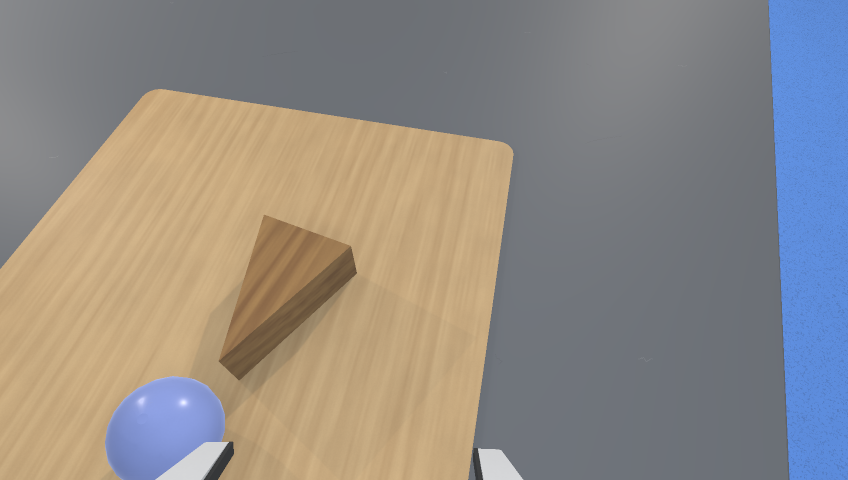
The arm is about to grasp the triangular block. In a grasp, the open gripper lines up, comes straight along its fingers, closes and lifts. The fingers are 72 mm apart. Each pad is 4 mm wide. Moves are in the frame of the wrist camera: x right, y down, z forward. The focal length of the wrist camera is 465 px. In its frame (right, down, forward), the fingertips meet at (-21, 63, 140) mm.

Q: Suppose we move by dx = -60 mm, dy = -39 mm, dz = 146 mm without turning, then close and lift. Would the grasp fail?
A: No.
